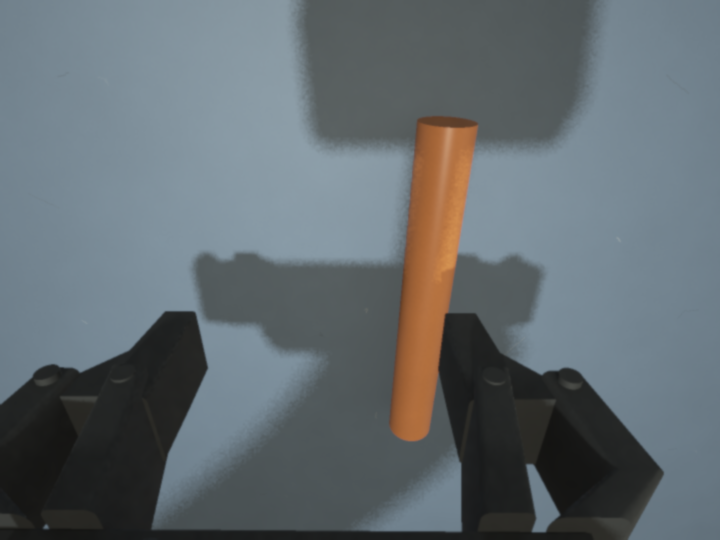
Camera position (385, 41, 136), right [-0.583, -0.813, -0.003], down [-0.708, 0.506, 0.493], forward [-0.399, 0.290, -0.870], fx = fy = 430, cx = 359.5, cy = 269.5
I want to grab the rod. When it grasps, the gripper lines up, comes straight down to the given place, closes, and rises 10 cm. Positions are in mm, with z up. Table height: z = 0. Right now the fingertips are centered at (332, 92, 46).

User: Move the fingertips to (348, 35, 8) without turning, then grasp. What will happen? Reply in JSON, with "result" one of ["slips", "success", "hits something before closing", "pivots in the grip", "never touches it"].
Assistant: {"result": "success"}
